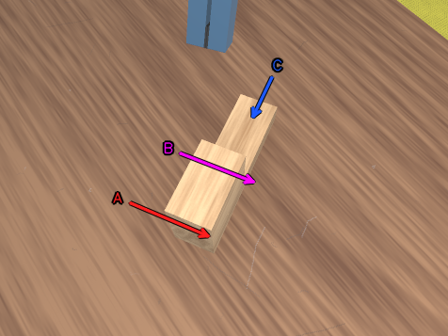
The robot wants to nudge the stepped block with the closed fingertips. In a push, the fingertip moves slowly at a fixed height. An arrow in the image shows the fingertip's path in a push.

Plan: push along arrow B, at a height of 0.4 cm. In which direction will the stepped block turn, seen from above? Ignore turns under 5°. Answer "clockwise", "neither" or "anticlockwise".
clockwise
